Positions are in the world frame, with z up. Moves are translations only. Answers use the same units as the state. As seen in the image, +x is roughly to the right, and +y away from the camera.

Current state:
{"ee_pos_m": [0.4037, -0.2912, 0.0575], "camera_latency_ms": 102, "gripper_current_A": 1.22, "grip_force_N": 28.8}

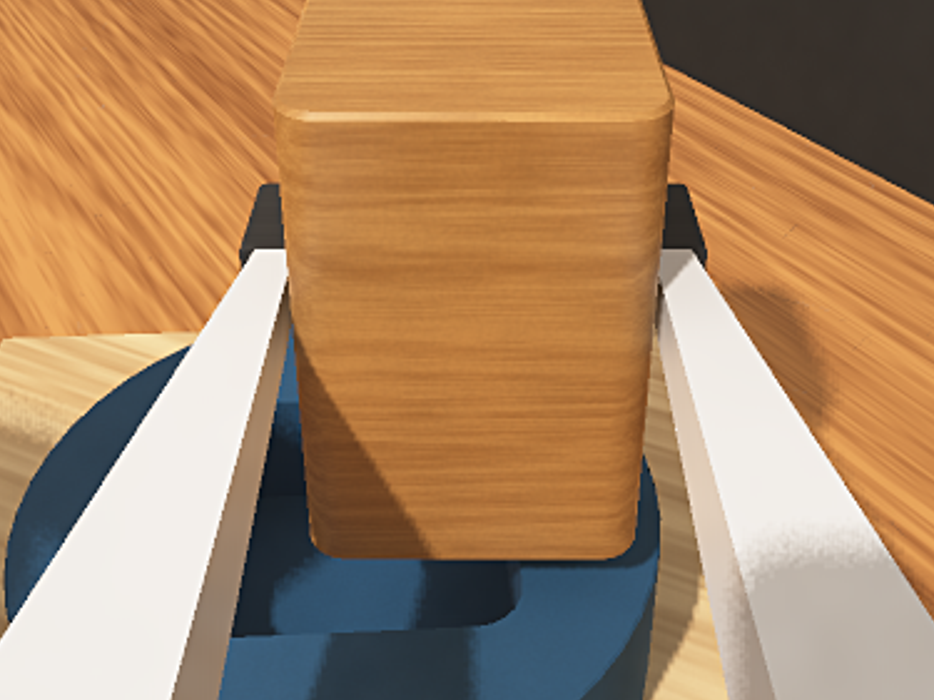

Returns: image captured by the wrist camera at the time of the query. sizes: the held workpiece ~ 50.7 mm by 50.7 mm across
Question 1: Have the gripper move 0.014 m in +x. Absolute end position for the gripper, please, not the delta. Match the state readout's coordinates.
[0.4177, -0.2912, 0.0575]
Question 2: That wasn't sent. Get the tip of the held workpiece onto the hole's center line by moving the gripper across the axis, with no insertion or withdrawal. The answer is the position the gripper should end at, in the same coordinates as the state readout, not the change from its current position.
[0.3837, -0.2941, 0.0575]
